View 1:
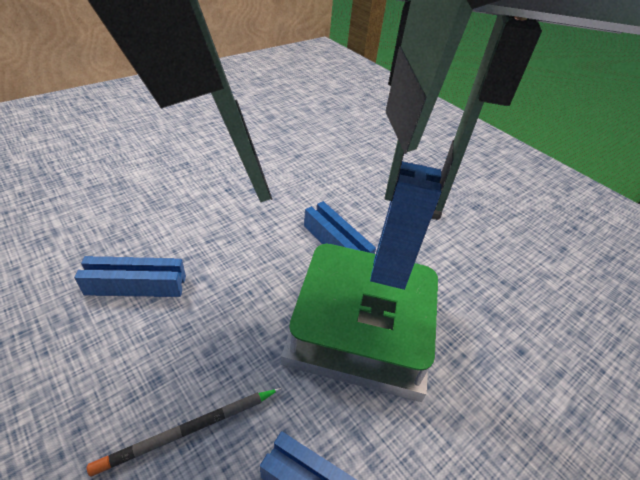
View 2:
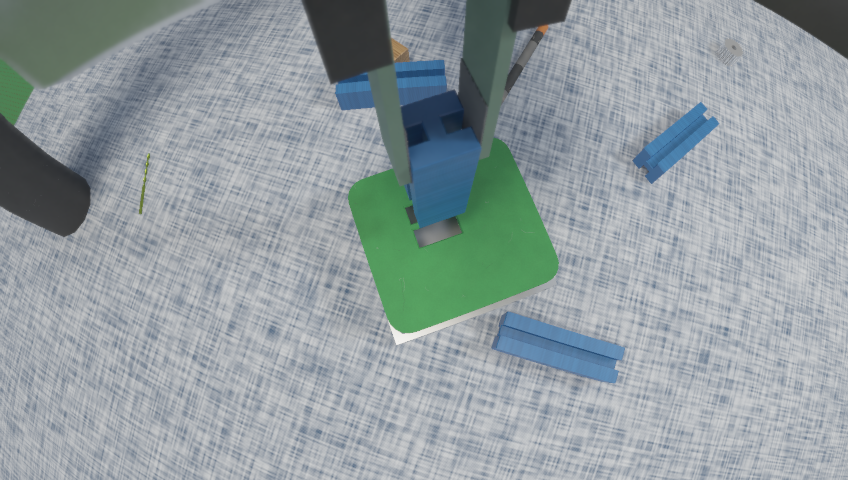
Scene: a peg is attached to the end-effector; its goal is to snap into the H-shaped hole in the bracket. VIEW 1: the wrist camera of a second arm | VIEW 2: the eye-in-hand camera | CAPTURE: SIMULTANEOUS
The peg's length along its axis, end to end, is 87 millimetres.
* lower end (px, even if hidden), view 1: (388, 273)
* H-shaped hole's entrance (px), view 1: (377, 310)
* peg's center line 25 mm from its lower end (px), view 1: (396, 249)
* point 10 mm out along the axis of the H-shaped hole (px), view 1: (380, 303)
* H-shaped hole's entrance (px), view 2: (433, 219)
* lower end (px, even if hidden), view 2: (434, 199)
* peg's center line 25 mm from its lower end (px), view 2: (434, 184)
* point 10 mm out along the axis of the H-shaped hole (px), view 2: (433, 214)
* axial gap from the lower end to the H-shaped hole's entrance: 43.9 mm
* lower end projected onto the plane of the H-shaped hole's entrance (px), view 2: (434, 222)
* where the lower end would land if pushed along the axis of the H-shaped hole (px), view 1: (378, 308)
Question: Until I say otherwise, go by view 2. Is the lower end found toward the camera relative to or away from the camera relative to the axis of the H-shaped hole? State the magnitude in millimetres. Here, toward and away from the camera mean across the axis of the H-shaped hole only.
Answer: 2.3 mm toward
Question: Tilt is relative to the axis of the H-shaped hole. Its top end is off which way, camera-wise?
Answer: Toward the camera.
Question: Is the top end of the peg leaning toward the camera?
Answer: Yes
